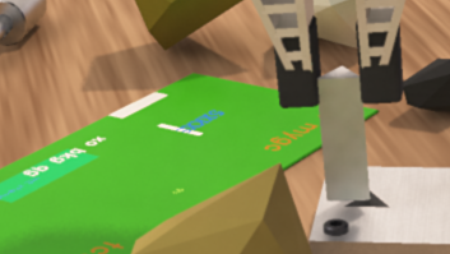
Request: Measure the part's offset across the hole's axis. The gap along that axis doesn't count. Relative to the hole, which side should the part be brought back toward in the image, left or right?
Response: Right
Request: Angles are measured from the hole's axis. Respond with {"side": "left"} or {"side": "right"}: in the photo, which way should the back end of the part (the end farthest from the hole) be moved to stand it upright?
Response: {"side": "right"}
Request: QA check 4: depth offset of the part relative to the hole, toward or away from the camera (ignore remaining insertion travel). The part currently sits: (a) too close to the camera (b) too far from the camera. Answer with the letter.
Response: a
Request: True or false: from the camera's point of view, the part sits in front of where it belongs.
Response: True
